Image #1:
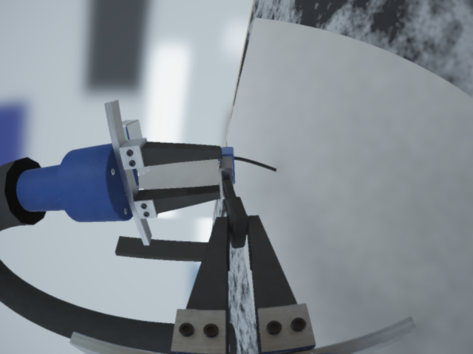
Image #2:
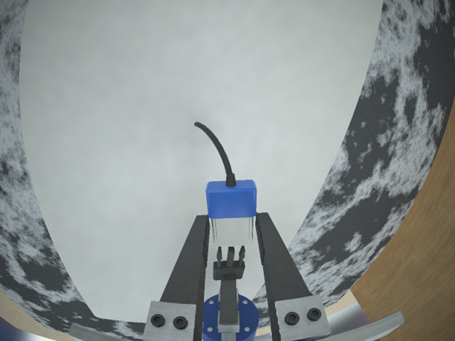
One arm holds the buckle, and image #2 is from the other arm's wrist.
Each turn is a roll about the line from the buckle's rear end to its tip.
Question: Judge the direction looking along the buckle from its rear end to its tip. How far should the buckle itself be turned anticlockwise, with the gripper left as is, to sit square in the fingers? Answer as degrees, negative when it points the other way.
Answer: 6.0
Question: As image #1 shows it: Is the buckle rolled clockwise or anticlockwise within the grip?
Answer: Clockwise
